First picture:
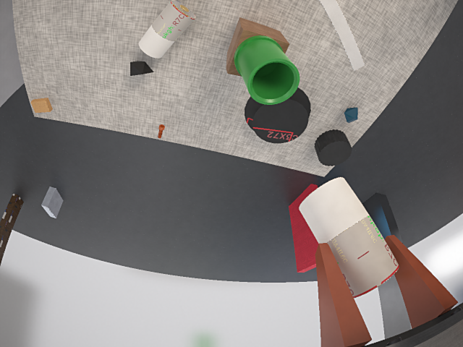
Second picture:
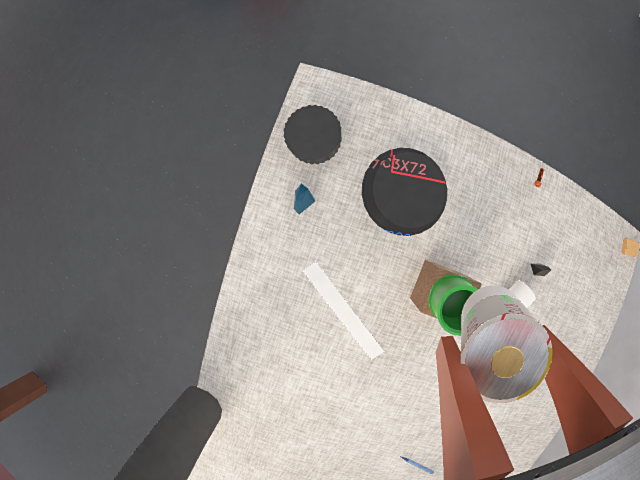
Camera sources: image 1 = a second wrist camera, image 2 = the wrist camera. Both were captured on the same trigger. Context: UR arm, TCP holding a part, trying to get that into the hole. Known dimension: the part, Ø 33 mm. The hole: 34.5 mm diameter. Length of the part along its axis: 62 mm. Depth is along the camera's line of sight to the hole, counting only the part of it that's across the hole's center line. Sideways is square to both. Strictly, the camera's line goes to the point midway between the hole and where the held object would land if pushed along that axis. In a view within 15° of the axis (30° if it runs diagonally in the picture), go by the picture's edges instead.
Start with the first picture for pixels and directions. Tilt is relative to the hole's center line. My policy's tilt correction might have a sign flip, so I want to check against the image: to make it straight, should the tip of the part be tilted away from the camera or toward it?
The tip should be tilted away from the camera.
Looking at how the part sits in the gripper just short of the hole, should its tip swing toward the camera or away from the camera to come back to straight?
Its tip should swing 7° away from the camera.
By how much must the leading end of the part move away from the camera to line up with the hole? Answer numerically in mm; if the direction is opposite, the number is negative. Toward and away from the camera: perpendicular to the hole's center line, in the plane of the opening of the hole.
-20.5
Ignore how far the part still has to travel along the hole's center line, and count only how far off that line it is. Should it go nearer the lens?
Yes
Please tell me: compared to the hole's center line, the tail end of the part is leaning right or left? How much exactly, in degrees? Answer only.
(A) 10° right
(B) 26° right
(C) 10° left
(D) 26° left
A
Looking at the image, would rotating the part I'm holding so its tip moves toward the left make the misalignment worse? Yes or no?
Yes
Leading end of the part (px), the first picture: (321, 194)
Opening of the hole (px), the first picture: (274, 83)
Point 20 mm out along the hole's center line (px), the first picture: (282, 97)
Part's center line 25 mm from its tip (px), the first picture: (343, 229)
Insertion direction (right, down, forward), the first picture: [-0.16, -0.80, 0.57]
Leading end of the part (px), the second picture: (491, 316)
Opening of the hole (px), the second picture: (462, 311)
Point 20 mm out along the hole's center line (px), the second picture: (468, 317)
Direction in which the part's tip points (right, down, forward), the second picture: [0.44, -0.01, 0.90]
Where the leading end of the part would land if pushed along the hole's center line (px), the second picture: (457, 286)
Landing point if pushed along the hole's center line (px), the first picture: (278, 103)
